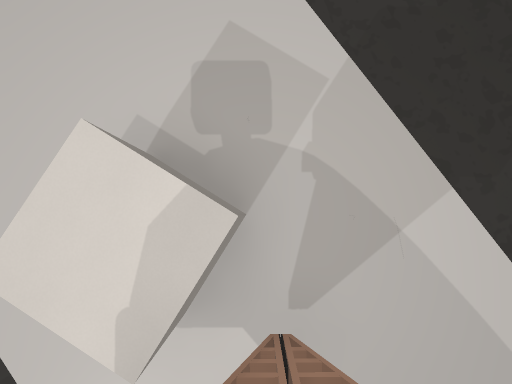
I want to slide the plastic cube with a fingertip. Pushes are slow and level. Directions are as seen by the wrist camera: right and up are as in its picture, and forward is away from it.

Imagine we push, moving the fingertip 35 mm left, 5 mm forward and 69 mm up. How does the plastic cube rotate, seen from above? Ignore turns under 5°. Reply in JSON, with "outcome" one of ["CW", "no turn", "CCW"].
{"outcome": "CCW"}

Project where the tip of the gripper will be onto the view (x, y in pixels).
(210, 201)

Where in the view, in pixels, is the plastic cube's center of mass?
(144, 238)

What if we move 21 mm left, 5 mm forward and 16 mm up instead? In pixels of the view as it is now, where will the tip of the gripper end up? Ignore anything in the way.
(238, 306)

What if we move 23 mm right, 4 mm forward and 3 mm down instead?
(327, 345)

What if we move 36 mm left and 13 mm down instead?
(206, 370)
